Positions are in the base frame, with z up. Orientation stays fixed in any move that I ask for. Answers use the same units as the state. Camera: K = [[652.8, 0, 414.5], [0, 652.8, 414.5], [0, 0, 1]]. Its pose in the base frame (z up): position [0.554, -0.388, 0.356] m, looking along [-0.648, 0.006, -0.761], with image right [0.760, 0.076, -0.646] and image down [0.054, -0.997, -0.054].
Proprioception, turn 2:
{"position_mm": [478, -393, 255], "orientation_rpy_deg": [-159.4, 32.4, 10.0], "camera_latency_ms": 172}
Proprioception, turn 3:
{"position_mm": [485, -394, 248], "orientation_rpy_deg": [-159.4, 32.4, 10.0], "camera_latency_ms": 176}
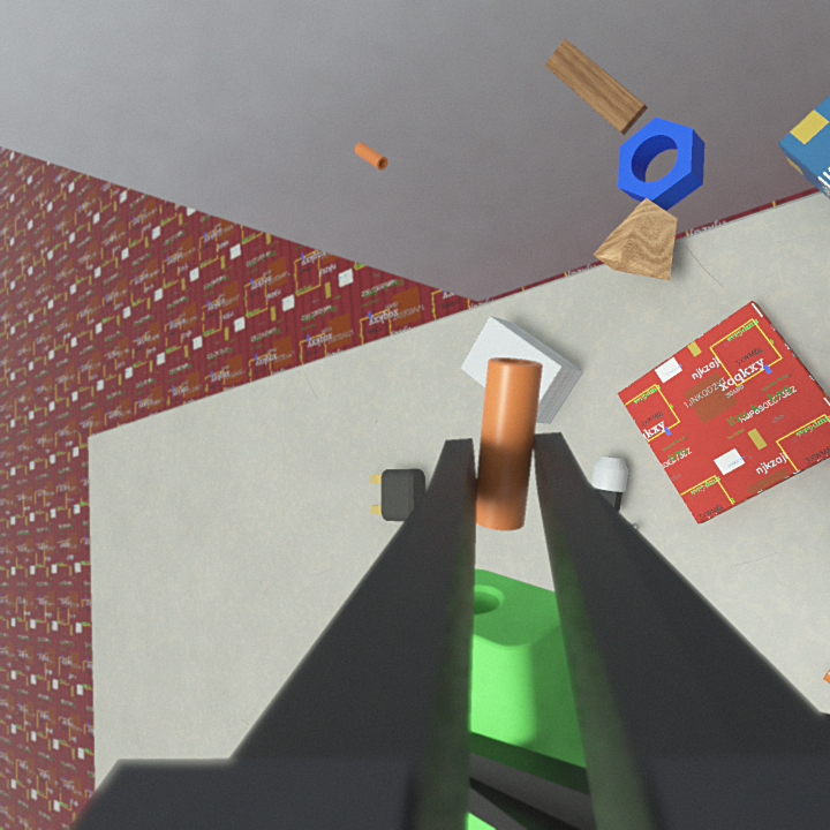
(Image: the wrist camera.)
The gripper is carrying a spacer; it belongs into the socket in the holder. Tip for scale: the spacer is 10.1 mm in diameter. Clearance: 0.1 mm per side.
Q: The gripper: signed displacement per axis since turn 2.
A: [7, -1, -7]

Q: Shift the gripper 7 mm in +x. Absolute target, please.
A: [492, -394, 248]

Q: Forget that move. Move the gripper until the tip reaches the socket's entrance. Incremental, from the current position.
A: [-3, -16, 2]
